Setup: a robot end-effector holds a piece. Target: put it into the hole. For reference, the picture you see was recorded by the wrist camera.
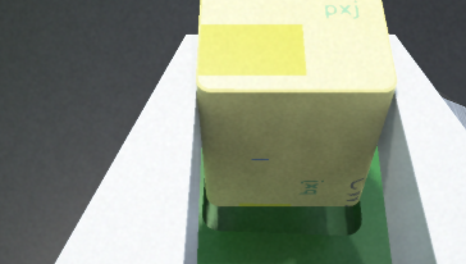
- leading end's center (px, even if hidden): [281, 154]
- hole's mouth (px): [281, 176]
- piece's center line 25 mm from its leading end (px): [286, 102]
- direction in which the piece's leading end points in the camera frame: [0.00, 0.65, 0.76]
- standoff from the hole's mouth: 11.2 mm
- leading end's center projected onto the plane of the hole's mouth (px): [278, 175]
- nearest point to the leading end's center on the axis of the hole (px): [284, 155]

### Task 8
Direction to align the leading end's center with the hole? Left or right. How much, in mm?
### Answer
right, 0.9 mm

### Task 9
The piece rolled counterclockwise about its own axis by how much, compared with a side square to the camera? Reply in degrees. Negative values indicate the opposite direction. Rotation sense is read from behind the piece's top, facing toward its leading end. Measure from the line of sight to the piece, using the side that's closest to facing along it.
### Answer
7.3

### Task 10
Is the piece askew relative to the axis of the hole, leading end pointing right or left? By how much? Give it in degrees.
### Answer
right, 1.3°

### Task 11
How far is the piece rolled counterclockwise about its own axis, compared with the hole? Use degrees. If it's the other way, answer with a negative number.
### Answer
1.4

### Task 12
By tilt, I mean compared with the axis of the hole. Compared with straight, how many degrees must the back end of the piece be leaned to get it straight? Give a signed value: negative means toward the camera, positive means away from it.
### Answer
+2.6°

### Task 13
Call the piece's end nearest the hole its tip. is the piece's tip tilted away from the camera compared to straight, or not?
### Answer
yes
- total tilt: 2.9°
